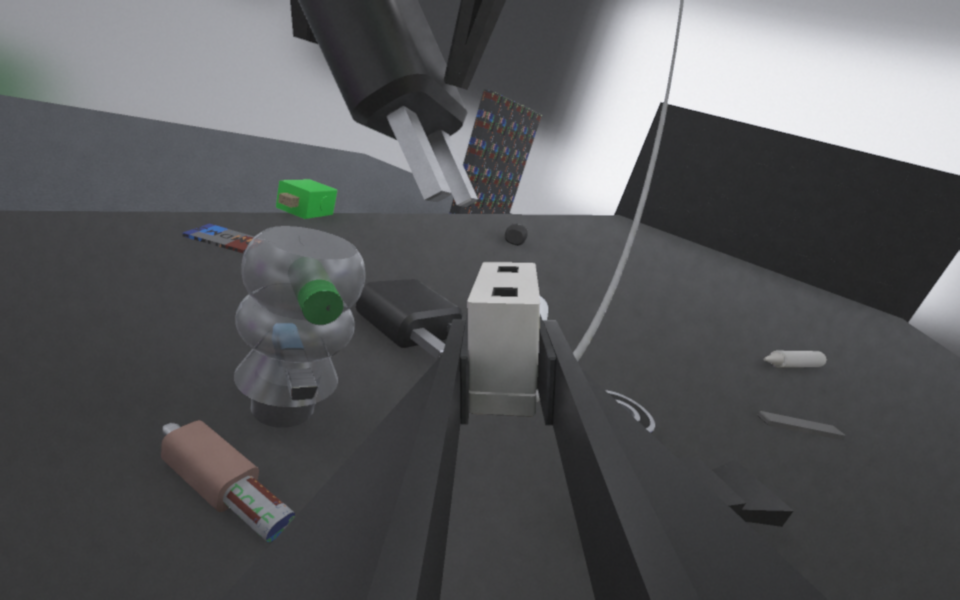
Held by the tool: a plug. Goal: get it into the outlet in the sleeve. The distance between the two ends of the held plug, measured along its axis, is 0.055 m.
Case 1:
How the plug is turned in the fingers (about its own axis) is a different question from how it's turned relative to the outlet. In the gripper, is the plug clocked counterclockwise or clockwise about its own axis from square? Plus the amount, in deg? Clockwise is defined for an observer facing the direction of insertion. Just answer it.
Clockwise, 6°

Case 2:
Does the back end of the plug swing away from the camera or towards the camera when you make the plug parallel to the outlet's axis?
Towards

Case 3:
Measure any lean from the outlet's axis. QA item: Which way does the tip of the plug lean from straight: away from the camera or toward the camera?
The tip leans 14° toward the camera.

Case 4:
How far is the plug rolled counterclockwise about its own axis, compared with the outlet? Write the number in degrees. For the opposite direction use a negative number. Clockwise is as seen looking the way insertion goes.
-7

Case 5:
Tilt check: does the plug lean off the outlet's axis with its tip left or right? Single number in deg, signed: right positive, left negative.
+24

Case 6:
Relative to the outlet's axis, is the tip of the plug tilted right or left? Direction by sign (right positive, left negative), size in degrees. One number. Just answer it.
+24
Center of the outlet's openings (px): (506, 279)
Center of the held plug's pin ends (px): (455, 201)
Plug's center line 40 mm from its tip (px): (380, 35)
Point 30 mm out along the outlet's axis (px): (509, 146)
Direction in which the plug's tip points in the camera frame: [0.41, 0.91, 0.05]
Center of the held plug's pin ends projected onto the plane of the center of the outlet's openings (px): (456, 279)
